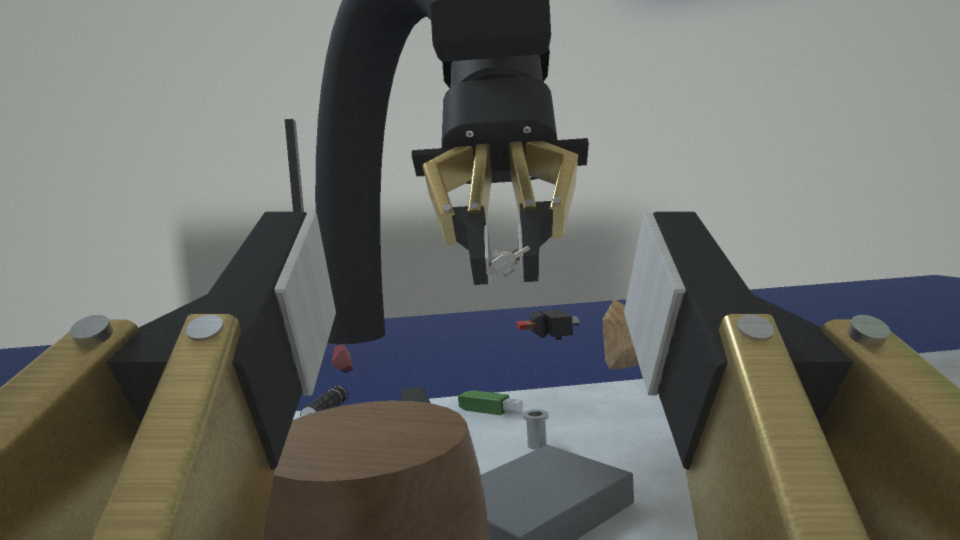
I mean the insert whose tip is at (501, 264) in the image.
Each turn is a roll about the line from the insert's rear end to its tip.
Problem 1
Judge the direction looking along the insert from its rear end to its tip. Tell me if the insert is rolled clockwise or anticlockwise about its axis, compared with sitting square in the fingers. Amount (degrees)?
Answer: 28° clockwise
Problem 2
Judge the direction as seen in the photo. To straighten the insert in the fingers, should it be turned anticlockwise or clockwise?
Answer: Clockwise
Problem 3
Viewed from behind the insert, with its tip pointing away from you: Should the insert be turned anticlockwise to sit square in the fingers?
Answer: Yes
